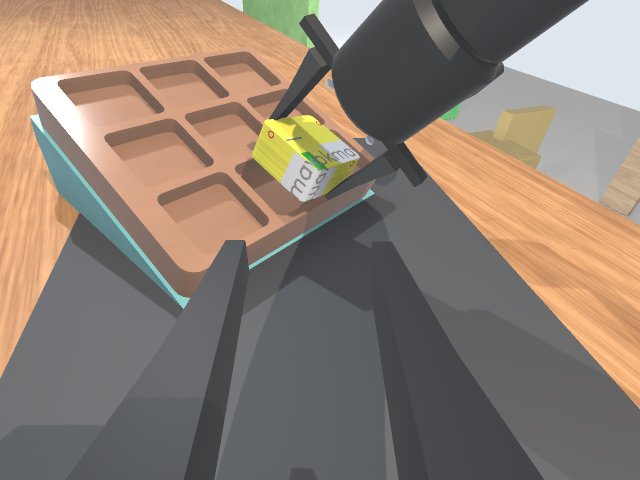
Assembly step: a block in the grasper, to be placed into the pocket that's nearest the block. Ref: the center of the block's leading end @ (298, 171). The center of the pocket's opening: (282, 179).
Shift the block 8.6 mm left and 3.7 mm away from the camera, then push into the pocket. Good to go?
No. Tilt the block's back end 4 degrees left and 10 degrees towards the camera, pivoting on its leading end. Then make that move, and guide it straight in.
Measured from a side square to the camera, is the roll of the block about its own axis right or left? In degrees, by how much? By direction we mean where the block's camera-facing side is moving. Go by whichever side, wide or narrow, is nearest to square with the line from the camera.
Left, 28 degrees
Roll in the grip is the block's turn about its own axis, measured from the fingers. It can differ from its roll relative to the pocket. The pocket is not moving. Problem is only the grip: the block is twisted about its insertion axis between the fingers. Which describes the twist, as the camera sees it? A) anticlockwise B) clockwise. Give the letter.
B
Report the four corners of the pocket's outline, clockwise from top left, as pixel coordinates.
(231, 166), (284, 146), (330, 190), (280, 217)
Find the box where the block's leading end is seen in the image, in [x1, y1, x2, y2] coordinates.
[248, 145, 344, 203]
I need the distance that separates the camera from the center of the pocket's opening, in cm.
27.8 cm
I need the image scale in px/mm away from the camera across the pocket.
0.9
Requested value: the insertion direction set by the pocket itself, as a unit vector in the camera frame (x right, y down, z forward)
[-0.32, 0.57, 0.76]
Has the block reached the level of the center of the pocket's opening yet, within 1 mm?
No
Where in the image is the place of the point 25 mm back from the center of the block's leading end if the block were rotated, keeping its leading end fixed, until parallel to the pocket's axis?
(310, 143)
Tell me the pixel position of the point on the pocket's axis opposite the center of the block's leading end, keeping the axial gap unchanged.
(288, 163)
